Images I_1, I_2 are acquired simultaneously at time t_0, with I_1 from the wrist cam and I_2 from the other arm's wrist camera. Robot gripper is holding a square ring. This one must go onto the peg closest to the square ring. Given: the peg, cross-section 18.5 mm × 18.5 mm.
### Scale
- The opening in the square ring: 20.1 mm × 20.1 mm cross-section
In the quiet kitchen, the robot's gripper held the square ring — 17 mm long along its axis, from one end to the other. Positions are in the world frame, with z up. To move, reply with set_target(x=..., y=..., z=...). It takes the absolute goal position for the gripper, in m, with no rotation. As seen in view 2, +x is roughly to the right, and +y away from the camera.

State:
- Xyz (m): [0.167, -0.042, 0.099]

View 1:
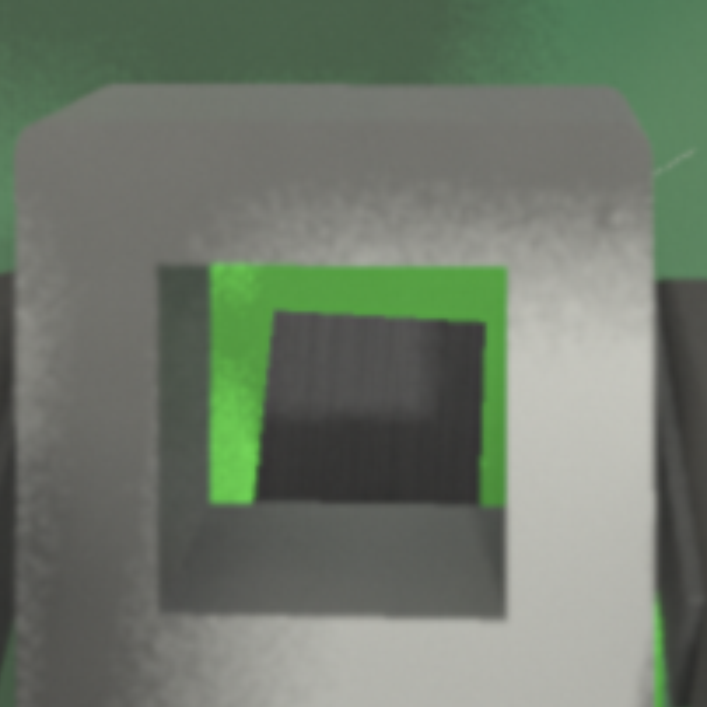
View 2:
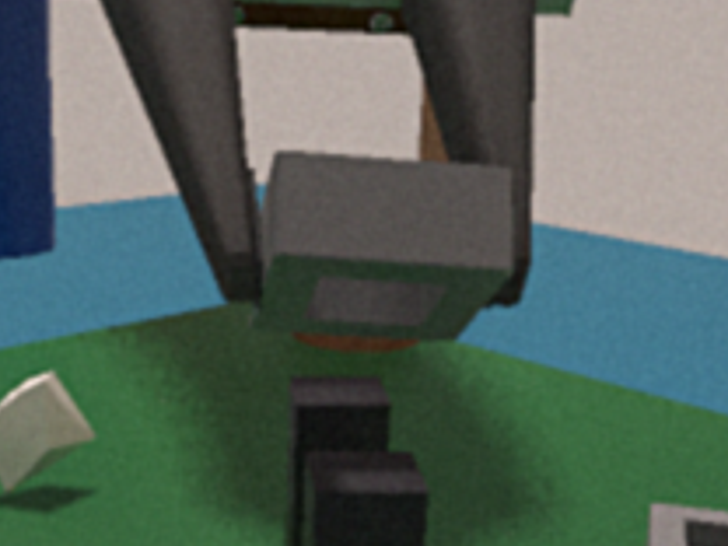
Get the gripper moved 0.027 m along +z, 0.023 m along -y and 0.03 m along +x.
set_target(x=0.197, y=-0.065, z=0.126)
